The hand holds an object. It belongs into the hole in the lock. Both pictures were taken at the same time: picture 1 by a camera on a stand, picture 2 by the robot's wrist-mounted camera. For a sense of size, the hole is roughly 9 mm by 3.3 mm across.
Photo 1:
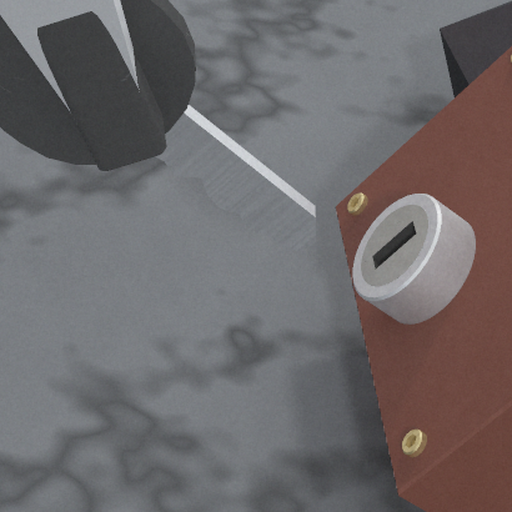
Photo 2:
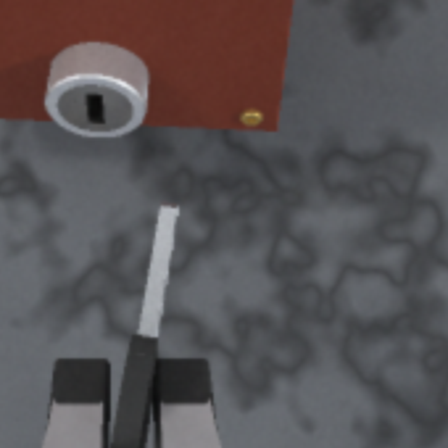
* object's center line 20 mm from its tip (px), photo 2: (153, 308)
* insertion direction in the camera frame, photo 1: [0.71, 0.49, 0.51]
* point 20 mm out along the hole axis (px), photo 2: (83, 198)
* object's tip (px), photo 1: (308, 241)
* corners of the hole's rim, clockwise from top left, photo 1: (372, 256), (413, 220), (416, 233), (375, 269)
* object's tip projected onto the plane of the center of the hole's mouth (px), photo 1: (411, 309)
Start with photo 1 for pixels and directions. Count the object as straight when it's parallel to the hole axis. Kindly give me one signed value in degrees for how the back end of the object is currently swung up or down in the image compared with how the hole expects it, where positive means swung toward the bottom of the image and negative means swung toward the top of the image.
-4°
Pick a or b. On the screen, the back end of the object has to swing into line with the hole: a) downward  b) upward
a
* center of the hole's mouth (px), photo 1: (394, 245)
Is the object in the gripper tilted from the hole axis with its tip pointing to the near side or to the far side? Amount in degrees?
3 degrees to the near side
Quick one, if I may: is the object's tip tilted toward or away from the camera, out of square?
Toward
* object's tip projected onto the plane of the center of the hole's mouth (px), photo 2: (176, 112)
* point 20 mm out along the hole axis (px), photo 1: (300, 180)
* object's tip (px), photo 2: (170, 206)
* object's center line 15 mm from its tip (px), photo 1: (230, 180)
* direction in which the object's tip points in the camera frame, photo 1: [0.69, 0.56, 0.46]
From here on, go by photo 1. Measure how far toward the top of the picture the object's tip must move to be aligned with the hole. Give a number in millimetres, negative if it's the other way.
6.6
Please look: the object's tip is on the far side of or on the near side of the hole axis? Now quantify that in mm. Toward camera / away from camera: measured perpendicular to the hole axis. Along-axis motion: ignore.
13.8 mm to the near side
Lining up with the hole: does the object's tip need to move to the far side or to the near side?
far side
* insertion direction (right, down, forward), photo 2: [0.08, -0.77, 0.64]
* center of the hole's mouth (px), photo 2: (95, 108)
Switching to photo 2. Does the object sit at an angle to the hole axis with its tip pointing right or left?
right
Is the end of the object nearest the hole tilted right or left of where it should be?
right
